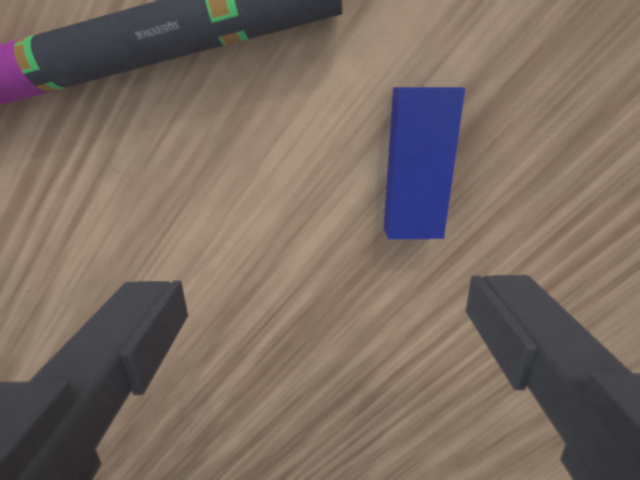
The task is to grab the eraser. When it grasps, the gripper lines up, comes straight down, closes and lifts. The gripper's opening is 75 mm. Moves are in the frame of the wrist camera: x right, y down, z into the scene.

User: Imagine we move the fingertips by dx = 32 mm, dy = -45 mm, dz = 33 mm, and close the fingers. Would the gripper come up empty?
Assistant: No.
